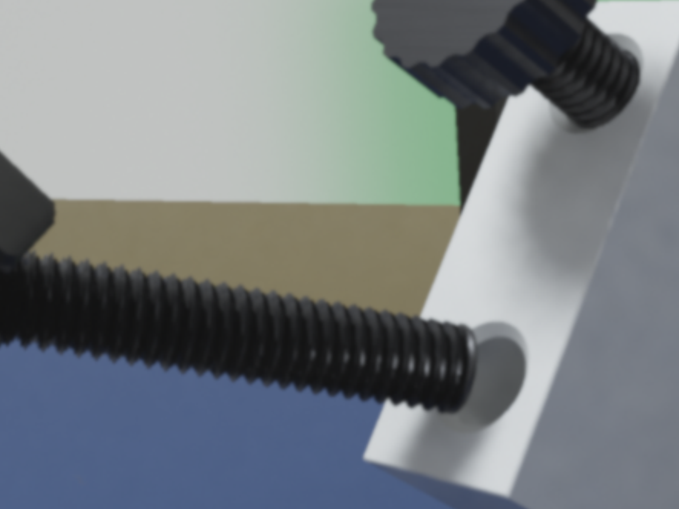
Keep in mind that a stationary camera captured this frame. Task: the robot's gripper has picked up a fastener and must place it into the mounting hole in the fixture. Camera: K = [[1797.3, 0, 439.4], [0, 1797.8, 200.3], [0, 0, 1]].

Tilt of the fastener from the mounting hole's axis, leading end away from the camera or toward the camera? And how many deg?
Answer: toward, 21 degrees
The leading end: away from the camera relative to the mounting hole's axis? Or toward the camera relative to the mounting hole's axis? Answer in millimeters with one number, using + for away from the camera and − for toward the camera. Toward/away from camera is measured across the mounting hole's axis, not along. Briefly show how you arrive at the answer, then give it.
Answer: Leading end at (460, 369), mounting hole at (480, 376)
Gap along the axis ≈ 3.7 mm
Pushed straight in, it lands at (474, 377)
Its miss has a component of 4.4 px away from the camera
Scale that way ≈ 4.08 px/mm
Offset = 4.4 / 4.08 = 1.1 mm
So: 1.1
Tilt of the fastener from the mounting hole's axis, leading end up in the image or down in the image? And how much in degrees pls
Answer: up, 21 degrees
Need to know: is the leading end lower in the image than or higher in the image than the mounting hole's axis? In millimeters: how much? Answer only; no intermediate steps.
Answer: lower, 0.8 mm
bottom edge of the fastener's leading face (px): (452, 410)
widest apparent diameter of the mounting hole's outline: 97 px
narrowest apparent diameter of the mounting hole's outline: 67 px
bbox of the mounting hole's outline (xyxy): [442, 331, 519, 422]
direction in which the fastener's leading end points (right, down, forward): [0.93, 0.18, 0.32]
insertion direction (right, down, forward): [0.63, 0.45, 0.64]
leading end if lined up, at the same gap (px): (467, 368)
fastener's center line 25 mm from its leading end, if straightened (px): (364, 309)
